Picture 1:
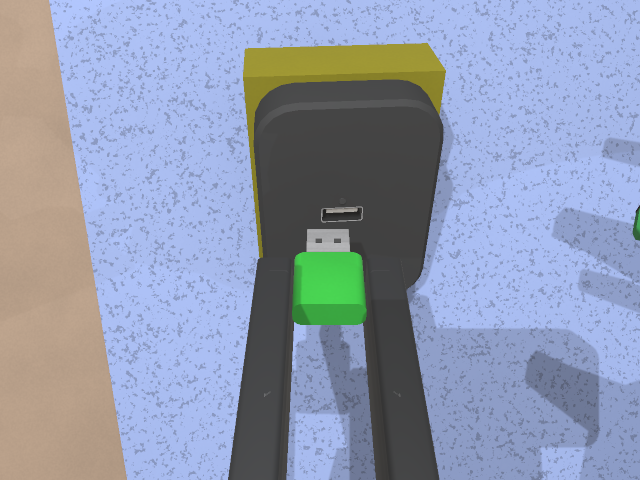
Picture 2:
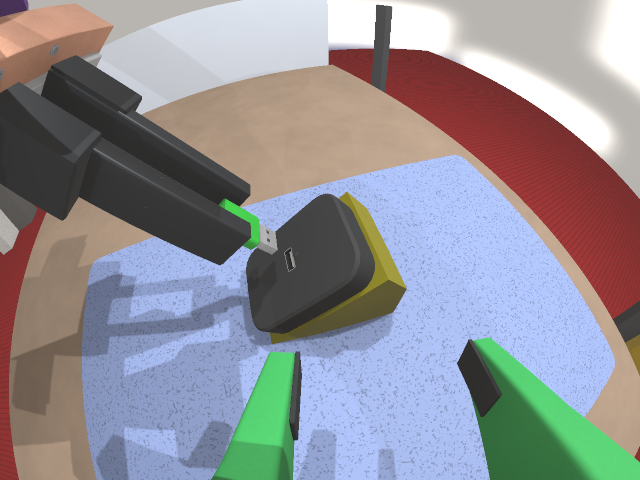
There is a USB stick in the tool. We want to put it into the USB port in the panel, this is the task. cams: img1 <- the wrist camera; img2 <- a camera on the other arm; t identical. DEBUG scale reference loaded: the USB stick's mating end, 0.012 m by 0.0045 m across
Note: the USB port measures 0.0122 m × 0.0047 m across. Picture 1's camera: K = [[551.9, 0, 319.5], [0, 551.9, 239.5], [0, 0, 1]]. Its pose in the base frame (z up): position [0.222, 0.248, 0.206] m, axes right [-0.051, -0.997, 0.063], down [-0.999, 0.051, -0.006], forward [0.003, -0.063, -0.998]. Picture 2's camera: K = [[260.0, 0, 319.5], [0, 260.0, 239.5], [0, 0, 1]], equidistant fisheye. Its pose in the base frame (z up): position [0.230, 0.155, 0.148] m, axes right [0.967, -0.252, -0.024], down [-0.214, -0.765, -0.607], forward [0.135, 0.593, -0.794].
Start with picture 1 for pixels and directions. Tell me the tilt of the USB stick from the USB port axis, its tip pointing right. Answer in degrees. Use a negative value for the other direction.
5
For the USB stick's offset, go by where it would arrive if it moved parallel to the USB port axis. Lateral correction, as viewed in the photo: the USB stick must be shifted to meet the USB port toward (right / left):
Right
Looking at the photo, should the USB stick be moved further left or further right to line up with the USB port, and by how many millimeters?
Further right, 5.2 mm
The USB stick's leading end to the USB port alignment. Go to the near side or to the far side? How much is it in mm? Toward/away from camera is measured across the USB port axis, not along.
1.9 mm to the far side
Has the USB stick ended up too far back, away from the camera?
No
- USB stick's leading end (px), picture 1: (327, 234)
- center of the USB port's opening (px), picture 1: (342, 214)
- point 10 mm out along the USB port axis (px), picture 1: (345, 234)
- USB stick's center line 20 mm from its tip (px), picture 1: (328, 281)
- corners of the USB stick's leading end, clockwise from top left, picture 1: (307, 228), (348, 228), (348, 240), (307, 240)
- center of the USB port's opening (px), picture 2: (289, 259)
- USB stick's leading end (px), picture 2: (273, 243)
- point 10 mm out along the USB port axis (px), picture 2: (275, 253)
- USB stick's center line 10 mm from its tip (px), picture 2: (258, 235)
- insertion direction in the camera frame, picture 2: [0.63, 0.33, 0.70]
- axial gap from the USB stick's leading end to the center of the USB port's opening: 10.9 mm
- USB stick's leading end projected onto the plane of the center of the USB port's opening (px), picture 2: (289, 250)
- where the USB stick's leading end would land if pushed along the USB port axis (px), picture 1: (324, 212)
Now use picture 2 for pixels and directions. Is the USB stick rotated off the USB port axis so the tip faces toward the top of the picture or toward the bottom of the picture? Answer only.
down
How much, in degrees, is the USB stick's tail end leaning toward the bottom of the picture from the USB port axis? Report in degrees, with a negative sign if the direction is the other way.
-3
